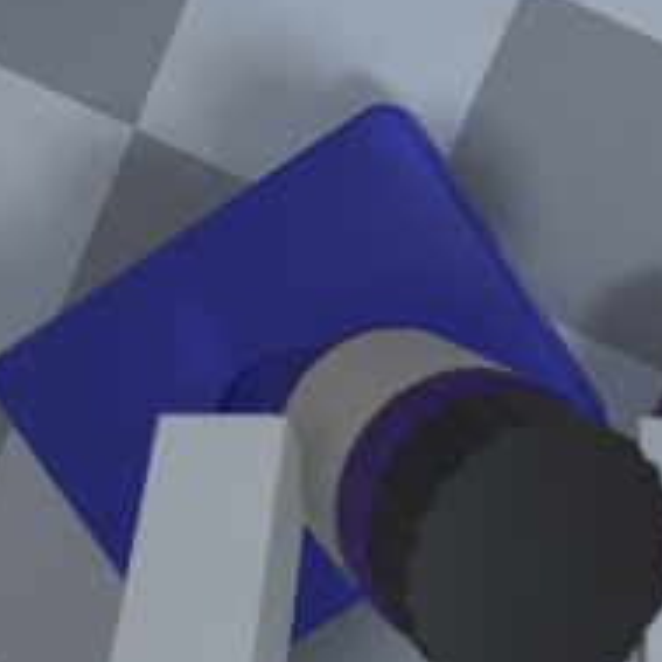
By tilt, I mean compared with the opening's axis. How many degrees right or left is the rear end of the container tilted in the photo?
26° right.
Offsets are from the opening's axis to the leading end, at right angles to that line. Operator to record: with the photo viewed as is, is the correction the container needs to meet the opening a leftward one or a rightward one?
Leftward
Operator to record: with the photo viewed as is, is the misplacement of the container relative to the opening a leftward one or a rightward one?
Rightward
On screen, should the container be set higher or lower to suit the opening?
lower
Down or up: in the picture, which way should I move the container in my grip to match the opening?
down
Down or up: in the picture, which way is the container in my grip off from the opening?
up
